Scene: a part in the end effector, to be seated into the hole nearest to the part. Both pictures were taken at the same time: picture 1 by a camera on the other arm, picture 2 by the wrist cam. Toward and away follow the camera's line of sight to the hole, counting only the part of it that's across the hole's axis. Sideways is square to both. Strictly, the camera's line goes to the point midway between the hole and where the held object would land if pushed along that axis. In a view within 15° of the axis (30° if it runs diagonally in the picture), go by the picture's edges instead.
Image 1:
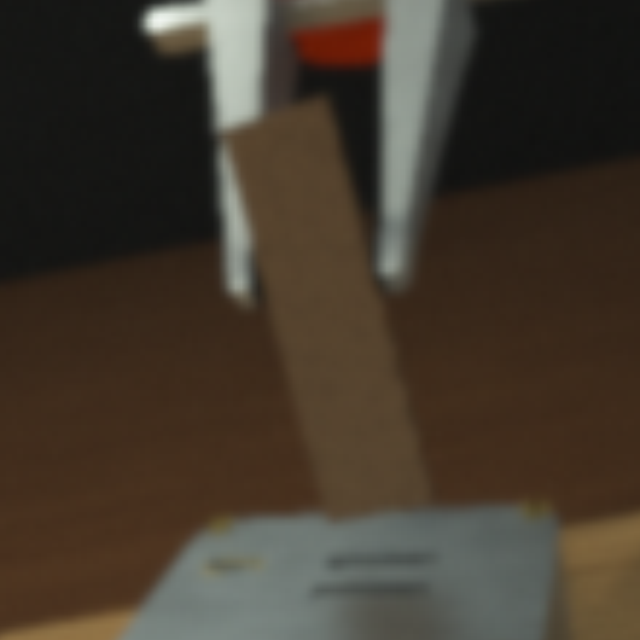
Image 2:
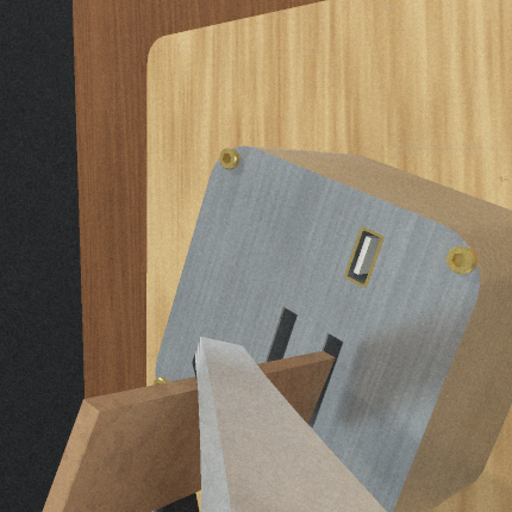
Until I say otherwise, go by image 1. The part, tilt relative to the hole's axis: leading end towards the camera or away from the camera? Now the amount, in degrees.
9 degrees towards
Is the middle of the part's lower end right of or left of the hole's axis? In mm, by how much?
1.4 mm right
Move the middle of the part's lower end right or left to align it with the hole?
Left
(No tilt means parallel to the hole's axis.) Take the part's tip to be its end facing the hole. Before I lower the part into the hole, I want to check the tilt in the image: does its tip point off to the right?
Yes
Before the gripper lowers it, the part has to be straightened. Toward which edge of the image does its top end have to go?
Right
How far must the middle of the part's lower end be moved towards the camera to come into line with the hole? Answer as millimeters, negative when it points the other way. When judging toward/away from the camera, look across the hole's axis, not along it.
3.5
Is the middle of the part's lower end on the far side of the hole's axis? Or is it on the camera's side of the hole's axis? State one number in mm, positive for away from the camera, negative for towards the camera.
3.5
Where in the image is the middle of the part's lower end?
[382, 512]
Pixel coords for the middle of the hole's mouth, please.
[382, 559]
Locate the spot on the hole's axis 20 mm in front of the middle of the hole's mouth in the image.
[369, 473]
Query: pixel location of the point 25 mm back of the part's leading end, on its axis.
[352, 402]
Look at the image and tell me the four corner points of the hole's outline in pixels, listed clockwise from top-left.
[329, 557], [440, 553], [437, 561], [325, 565]
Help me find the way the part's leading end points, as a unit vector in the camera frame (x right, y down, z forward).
[0.27, 0.96, 0.10]
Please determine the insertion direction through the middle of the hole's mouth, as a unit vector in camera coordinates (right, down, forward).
[0.18, 0.95, 0.26]
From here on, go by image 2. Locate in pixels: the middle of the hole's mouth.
[319, 381]
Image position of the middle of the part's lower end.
[311, 399]
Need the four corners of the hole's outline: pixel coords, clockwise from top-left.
[328, 334], [342, 342], [311, 428], [298, 419]
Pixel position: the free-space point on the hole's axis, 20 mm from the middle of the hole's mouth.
[273, 396]
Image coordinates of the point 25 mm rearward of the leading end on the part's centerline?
[263, 414]
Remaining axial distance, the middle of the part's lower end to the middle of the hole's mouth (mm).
9.3 mm
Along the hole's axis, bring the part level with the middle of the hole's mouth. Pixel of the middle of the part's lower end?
[332, 391]
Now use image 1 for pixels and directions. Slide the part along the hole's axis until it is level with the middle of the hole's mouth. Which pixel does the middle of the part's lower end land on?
[388, 552]
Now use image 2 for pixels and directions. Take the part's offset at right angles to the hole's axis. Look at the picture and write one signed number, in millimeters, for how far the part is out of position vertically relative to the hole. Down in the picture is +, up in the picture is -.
+3.1 mm
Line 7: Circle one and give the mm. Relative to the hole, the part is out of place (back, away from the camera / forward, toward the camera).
Forward, toward the camera, 2.2 mm
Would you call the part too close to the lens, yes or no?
Yes
